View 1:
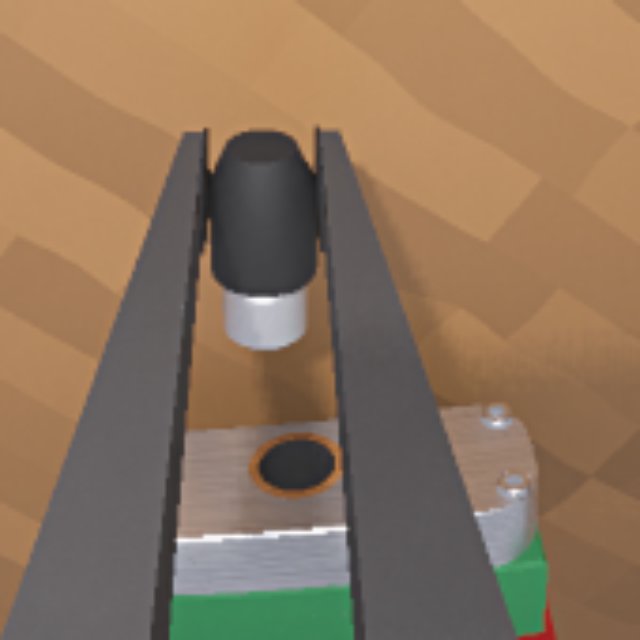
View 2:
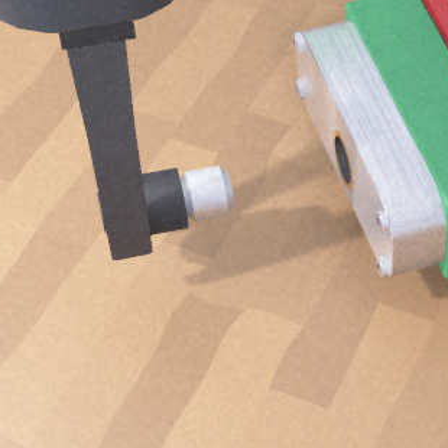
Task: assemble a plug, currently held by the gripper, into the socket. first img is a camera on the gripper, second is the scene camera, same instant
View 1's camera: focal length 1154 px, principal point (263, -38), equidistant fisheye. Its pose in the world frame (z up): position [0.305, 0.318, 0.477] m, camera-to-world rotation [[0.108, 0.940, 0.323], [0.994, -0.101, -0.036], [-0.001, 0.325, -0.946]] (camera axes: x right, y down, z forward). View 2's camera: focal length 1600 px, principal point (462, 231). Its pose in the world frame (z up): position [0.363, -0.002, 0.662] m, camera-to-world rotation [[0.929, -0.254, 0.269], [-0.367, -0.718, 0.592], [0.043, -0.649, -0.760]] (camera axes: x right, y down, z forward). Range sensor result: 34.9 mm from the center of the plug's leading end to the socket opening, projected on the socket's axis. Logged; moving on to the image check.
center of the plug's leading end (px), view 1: (265, 333)
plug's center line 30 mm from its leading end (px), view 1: (262, 185)
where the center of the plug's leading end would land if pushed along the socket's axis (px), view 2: (345, 159)
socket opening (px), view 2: (342, 159)

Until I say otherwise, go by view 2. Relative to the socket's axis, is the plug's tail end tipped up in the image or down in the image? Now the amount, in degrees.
up, 3.8°

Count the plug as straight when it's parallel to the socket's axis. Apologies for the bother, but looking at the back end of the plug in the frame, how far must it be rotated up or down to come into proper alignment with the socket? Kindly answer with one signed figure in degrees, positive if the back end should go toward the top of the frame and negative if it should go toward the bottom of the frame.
-3.8°
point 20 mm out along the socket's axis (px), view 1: (286, 387)
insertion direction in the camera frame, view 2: [0.93, -0.25, 0.27]
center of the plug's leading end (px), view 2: (230, 188)
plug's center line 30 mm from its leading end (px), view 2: (126, 208)
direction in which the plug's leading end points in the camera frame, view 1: [0.02, 0.95, 0.33]
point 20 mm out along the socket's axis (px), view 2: (278, 176)

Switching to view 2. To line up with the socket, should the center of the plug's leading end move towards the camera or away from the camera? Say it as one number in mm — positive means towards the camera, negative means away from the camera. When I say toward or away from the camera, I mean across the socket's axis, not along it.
-3
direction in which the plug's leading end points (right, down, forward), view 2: [0.96, -0.19, 0.22]
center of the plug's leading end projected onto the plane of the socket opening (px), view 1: (285, 474)
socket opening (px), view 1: (297, 464)
